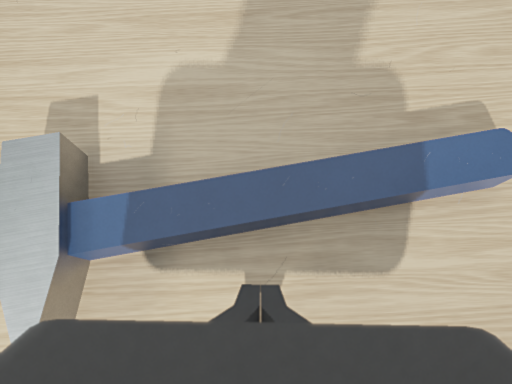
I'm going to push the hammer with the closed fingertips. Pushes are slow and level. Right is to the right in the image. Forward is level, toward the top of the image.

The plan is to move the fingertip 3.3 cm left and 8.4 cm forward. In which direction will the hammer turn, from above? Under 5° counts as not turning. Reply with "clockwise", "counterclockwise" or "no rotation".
counterclockwise

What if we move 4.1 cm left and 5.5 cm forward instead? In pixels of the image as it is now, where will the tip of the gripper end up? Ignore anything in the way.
(172, 181)
